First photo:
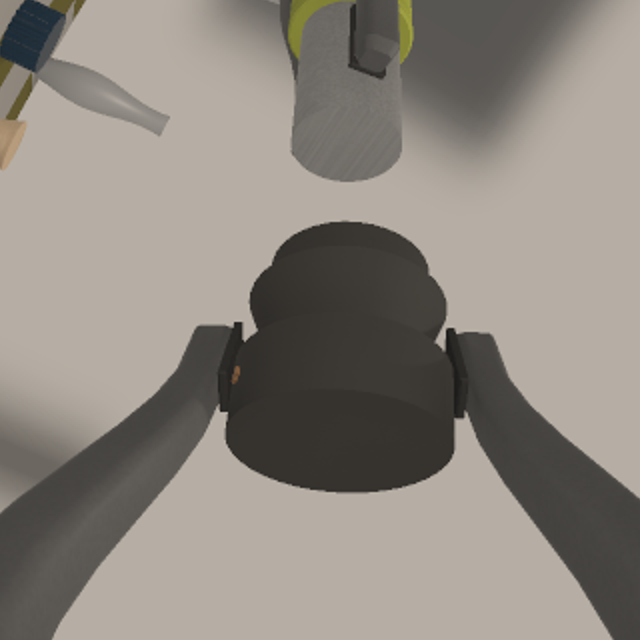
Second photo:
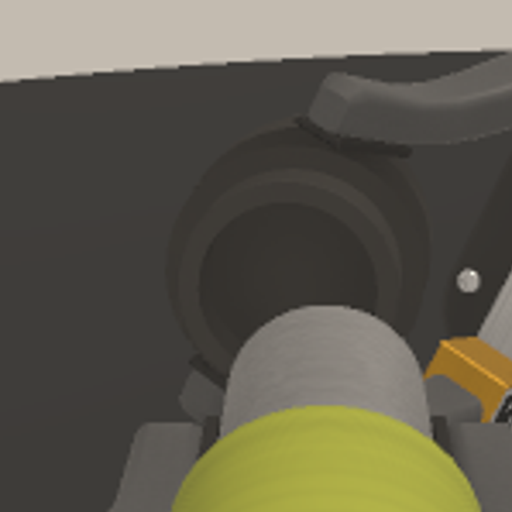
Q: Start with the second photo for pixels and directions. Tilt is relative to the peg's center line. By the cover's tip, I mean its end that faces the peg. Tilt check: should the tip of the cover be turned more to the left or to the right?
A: right
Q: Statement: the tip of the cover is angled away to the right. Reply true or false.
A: false
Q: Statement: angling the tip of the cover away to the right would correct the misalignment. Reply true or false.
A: true
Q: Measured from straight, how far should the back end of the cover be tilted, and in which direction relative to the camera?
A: 4°, toward the camera
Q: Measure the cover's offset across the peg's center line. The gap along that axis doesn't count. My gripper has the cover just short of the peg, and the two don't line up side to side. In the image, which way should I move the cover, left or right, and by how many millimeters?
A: Right, 5 mm
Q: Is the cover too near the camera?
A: Yes
